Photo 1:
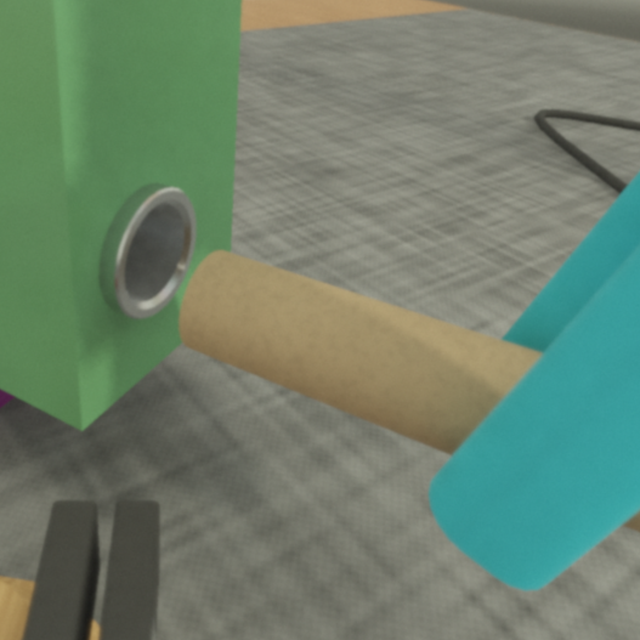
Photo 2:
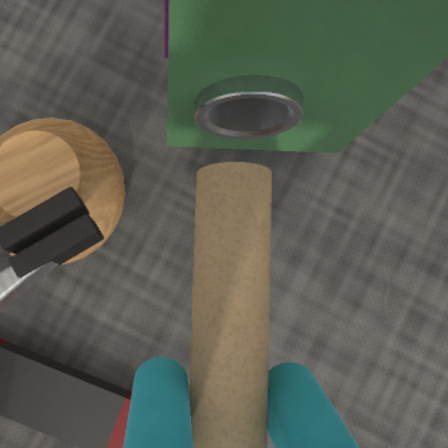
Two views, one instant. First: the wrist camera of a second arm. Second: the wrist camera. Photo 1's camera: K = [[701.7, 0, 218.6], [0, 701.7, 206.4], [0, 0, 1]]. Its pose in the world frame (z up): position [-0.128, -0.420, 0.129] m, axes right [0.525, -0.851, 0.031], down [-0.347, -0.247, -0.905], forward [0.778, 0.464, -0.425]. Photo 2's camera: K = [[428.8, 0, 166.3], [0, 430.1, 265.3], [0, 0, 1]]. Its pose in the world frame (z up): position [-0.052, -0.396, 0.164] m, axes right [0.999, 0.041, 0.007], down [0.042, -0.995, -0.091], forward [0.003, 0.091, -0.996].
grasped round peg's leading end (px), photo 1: (208, 299)
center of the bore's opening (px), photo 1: (160, 254)
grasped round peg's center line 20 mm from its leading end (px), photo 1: (308, 335)
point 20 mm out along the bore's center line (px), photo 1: (251, 286)
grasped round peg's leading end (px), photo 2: (233, 174)
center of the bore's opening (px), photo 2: (247, 119)
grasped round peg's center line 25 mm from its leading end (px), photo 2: (231, 273)
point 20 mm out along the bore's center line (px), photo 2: (245, 200)
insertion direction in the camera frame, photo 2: [0.04, -1.00, 0.09]
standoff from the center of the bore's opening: 12 mm
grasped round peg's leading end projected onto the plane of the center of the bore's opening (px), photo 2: (235, 126)
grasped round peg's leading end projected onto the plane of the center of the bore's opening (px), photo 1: (152, 279)

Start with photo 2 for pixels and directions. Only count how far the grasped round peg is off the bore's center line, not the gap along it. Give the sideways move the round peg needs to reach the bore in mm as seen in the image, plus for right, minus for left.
+3 mm

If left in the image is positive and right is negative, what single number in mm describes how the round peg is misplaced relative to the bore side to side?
+3 mm

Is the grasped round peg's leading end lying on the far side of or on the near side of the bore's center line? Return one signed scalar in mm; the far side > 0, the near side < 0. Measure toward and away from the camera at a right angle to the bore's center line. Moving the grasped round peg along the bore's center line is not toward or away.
4

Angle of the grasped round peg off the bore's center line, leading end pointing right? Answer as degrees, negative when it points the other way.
0.0
